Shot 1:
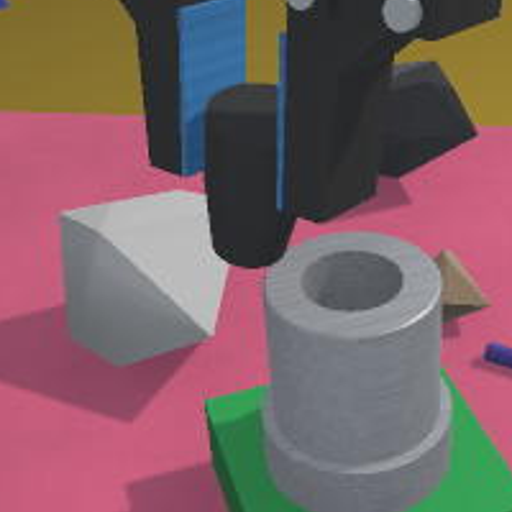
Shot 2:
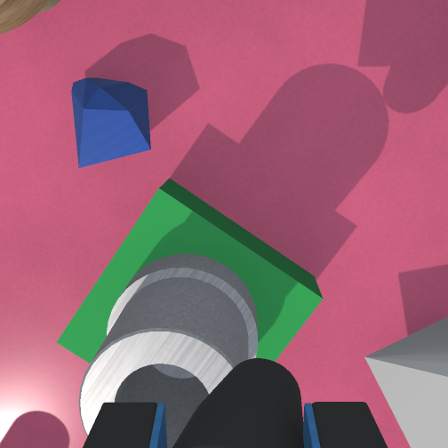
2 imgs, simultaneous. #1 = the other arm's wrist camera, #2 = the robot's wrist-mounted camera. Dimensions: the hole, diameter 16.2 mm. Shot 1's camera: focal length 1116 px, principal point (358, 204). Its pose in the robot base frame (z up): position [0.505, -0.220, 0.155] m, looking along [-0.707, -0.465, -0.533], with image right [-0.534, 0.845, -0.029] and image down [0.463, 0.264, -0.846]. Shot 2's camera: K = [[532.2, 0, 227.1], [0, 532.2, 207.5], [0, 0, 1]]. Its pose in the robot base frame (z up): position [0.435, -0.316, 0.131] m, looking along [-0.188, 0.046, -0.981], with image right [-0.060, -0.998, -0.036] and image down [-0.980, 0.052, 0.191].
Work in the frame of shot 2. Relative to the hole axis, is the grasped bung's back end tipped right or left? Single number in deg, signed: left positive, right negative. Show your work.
Tip at (262, 394)
10 mm back along its center line: (249, 432)
If it were straight, that would be at (264, 433)
The difference has a component of 15.0 px left
At about 7.41 px/mm, that's 15.0 / 7.41 = 2.0 mm
Its back end leans asin(2.0 / 10) = 12° that way, so its tip points right
Answer: 12

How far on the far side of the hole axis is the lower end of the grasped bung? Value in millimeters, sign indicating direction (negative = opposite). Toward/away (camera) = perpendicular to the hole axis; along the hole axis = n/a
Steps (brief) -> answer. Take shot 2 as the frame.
Shot 2: tip at (262, 394), hole at (163, 409)
Shot 1: tip at (249, 243), hole at (351, 279)
Let g be the gap along the axis, d the offset away from shot 2's camera, and s the offset to the right in shot 2
s ≈ 15.3 mm
In shot 2 it looks -5.8 mm out along the axis: 0.54 g + 0.83 d - 0.13 s = -5.8
In shot 1 it looks 6.4 mm out along the axis: 0.81 g + 0.42 d + 0.41 s = 6.4
Solving: g = 3.8 mm, d = -7.1 mm
Answer: -7.1

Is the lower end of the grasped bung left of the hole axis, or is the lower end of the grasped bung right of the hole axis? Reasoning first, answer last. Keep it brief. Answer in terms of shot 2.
Tip at (262, 394), hole at (163, 409)
Gap along the axis ≈ 4.0 mm
Pushed straight in, it lands at (261, 380)
Its miss has a component of 94.5 px right
Scale that way ≈ 6.17 px/mm
Offset = 94.5 / 6.17 = 15.3 mm
Answer: right

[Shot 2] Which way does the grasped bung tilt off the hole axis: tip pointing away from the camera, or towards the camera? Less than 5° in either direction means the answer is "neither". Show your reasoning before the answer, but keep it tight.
Tip at (262, 394)
10 mm back along its center line: (249, 432)
If it were straight, that would be at (264, 433)
The difference has a component of 2.1 px away from the camera
At about 6.67 px/mm, that's 2.1 / 6.67 = 0.3 mm
Its back end leans asin(0.3 / 10) = 2° that way, so its tip points towards the camera
Answer: neither
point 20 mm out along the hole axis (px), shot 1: (347, 169)
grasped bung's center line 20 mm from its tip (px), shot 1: (260, 141)
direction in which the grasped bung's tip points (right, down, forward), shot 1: [-0.14, 0.77, 0.62]
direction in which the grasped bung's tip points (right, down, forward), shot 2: [0.24, -0.19, 0.95]
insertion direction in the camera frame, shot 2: [0.04, -0.19, 0.98]
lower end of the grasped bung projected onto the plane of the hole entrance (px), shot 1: (251, 263)
